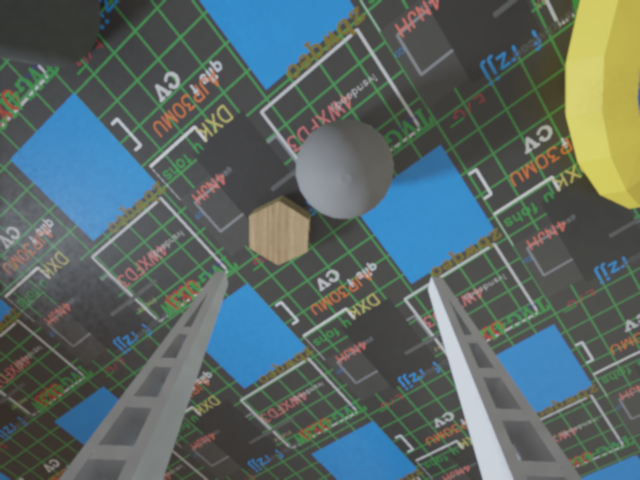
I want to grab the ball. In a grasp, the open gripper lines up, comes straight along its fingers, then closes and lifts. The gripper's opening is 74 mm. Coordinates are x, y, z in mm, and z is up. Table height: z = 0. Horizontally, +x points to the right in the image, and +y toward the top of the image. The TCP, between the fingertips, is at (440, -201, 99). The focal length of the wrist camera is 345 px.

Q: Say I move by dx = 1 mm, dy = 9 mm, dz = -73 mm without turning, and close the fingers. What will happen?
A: A finger catches its edge, and pushes it aside.

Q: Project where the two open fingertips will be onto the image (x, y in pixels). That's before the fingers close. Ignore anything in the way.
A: (265, 205) and (398, 207)

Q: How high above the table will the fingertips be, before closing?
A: 25 mm

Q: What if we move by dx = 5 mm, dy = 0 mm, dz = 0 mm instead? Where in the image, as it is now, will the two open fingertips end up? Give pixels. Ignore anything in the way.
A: (239, 278) and (442, 283)

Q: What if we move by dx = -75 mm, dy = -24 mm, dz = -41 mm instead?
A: (107, 284) and (252, 287)

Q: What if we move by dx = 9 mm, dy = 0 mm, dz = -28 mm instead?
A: (265, 250) and (433, 254)

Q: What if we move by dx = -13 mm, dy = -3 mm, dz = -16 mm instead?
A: (208, 267) and (386, 271)

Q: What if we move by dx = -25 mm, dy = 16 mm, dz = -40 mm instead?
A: (195, 207) and (355, 211)

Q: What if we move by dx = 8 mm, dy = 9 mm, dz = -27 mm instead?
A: (260, 232) and (433, 236)
